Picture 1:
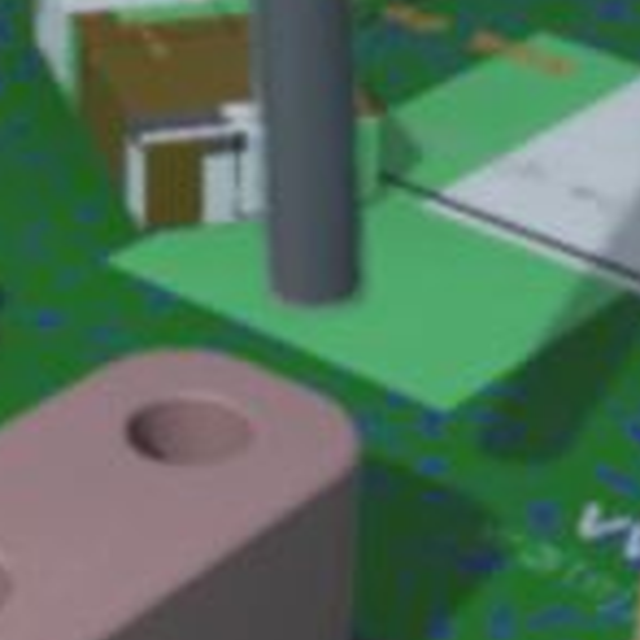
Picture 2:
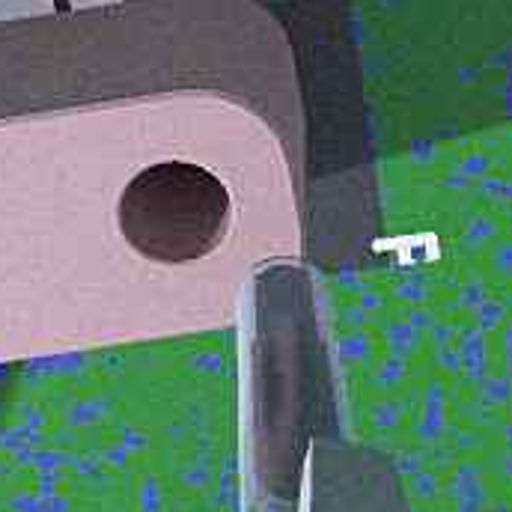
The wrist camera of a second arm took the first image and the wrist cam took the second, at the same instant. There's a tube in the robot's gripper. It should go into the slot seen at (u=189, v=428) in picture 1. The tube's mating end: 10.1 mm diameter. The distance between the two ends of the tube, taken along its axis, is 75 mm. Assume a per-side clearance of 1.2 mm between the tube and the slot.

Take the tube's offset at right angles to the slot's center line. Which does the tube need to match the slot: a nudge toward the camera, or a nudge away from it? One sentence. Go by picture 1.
It needs a nudge toward the camera.

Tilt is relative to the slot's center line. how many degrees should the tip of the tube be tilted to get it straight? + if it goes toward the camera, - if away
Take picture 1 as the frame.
-8.4°

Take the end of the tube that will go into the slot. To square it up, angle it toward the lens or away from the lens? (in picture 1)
Away from the lens
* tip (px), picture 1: (316, 299)
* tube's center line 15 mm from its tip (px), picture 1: (309, 150)
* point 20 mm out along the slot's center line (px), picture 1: (193, 245)
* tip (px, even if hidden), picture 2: (283, 298)
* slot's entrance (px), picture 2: (176, 213)
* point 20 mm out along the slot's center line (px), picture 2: (165, 298)
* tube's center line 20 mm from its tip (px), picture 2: (289, 364)
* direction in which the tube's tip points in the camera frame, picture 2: [-0.07, -0.19, 0.98]
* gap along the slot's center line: 12.0 mm
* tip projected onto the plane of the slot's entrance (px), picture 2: (283, 247)
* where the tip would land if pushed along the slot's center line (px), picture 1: (311, 405)
